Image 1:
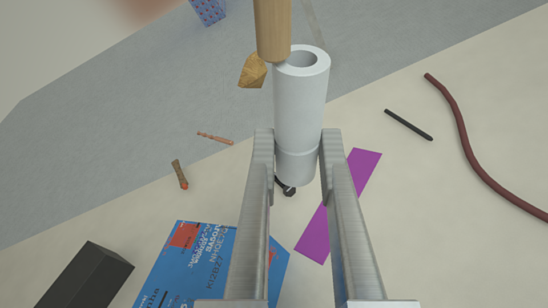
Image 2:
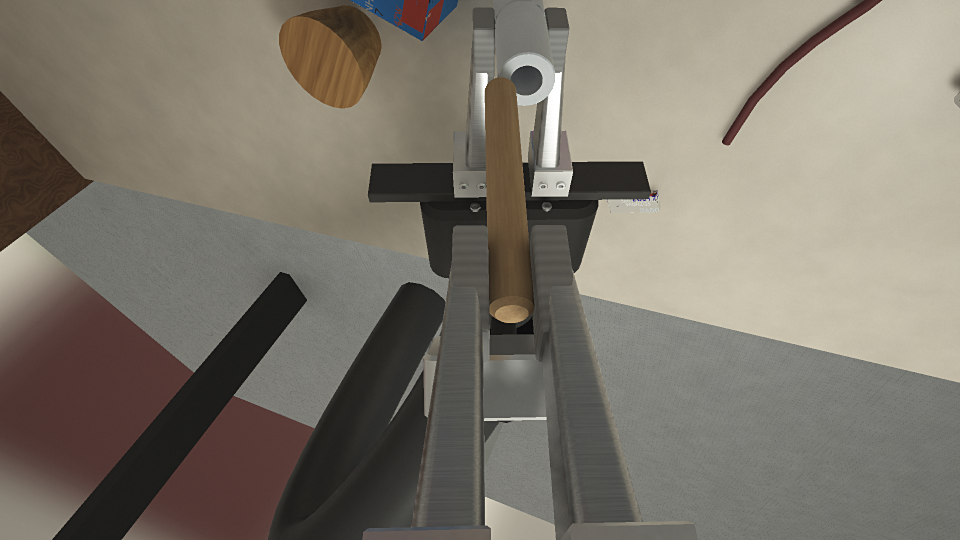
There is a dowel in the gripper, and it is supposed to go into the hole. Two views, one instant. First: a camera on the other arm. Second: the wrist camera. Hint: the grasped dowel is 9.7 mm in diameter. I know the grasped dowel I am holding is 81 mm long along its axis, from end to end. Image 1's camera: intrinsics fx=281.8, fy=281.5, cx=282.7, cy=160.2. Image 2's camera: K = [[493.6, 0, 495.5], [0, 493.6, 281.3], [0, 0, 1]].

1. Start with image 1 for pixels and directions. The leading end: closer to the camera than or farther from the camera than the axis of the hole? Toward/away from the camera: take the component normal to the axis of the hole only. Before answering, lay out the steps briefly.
Image 1: leading end at (274, 56), hole at (301, 58)
Image 2: leading end at (500, 89), hole at (526, 81)
Let g be the gap along the axis, d the offset away from image 1's camera, and s the offset to the right in image 1
s ≈ -8.0 mm
In image 1 it looks 0.2 mm out along the axis: 0.87 g + 0.49 d + 0.03 s = 0.2
In image 2 it looks 1.3 mm out along the axis: 0.53 g - 0.83 d + 0.15 s = 1.3
Solving: g = 1.6 mm, d = -2.0 mm
Answer: closer

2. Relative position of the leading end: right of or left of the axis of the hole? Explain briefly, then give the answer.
Leading end at (274, 56), hole at (301, 58)
Gap along the axis ≈ 1.6 mm
Pushed straight in, it lands at (274, 61)
Its miss has a component of 26.8 px left
Scale that way ≈ 3.36 px/mm
Offset = 26.8 / 3.36 = 8.0 mm
Answer: left
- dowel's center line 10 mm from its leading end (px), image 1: (273, 21)
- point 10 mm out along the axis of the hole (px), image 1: (302, 24)
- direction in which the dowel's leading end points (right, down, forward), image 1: [0.00, 0.65, 0.76]
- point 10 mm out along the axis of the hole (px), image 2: (528, 100)
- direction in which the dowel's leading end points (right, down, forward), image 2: [-0.02, -0.81, 0.59]
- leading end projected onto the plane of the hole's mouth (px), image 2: (500, 86)
